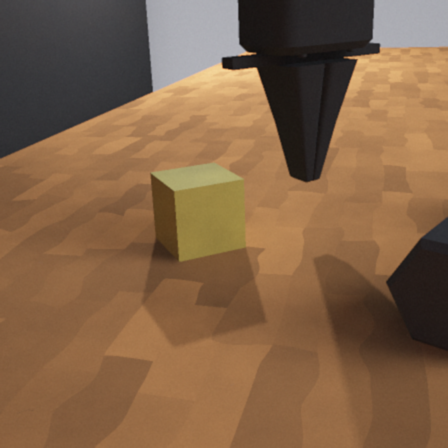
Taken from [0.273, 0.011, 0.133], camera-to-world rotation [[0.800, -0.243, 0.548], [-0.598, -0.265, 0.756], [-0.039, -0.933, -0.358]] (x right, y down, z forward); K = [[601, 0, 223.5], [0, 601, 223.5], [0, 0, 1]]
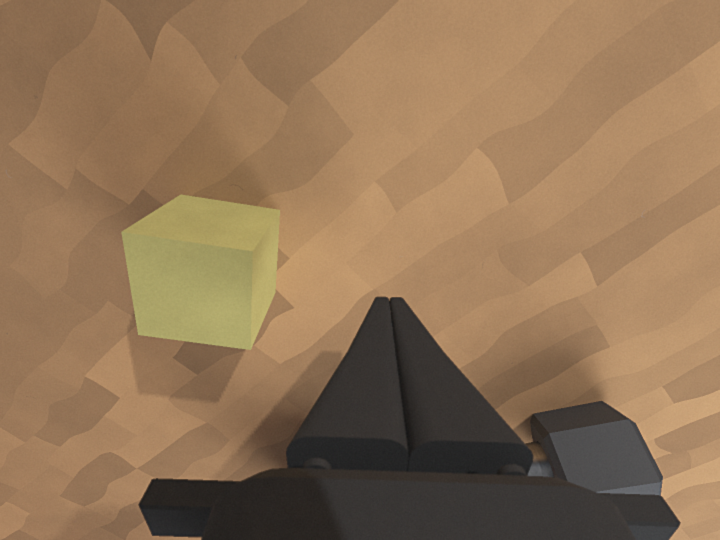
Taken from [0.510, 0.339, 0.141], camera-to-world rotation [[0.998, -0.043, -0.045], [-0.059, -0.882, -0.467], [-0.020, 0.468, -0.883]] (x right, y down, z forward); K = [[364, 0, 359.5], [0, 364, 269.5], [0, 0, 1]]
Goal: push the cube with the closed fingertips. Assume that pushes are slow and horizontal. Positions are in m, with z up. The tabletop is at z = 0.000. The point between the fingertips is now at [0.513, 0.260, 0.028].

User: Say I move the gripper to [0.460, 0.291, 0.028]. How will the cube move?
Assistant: It slides, and turns counterclockwise by about 25° (seen from above).
